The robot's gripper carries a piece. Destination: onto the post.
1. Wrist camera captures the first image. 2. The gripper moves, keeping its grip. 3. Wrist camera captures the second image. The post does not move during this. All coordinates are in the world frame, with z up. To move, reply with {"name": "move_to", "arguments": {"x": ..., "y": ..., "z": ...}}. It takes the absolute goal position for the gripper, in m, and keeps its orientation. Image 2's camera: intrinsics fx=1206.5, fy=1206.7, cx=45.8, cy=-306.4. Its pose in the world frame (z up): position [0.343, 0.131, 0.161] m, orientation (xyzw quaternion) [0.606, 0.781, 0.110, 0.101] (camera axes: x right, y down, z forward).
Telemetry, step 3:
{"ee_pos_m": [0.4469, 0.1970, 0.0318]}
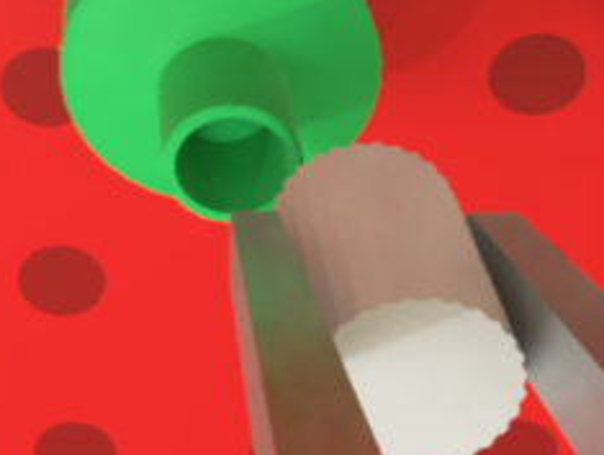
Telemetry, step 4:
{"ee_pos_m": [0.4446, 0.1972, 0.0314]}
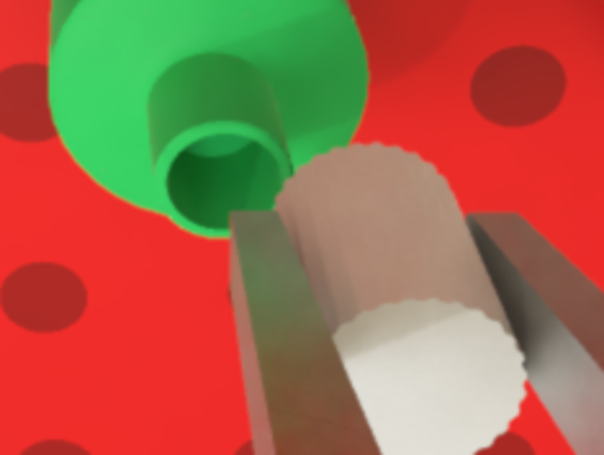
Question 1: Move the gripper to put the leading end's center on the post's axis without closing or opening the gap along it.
{"name": "move_to", "arguments": {"x": 0.4504, "y": 0.1807, "z": 0.0314}}
